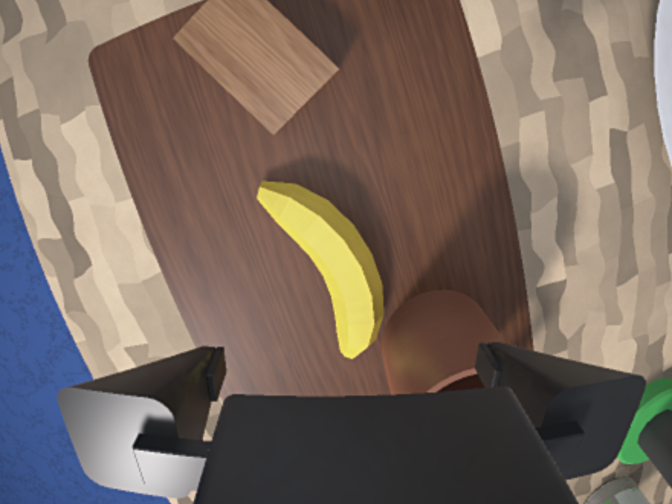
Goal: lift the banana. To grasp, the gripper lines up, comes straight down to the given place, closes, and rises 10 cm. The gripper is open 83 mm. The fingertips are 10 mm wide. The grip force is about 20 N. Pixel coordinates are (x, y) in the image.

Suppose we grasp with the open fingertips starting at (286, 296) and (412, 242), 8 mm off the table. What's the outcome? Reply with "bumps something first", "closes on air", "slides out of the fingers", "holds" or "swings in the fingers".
holds
